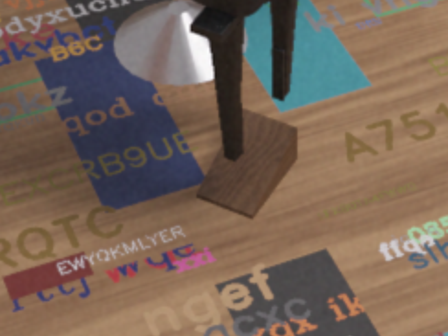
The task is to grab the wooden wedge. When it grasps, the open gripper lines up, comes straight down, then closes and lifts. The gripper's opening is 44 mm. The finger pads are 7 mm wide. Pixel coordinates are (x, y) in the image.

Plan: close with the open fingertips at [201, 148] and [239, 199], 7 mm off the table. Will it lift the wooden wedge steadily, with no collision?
No
